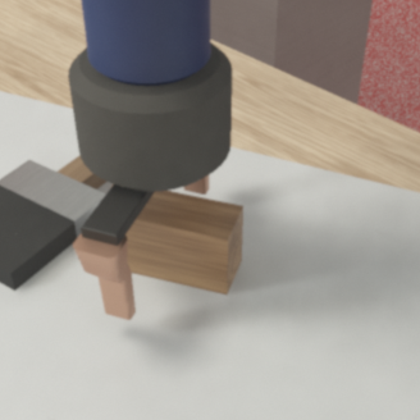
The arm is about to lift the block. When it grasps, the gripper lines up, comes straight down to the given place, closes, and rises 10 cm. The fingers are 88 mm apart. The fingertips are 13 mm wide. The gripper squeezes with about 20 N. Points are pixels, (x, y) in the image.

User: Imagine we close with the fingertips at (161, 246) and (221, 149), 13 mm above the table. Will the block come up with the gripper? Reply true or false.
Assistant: false
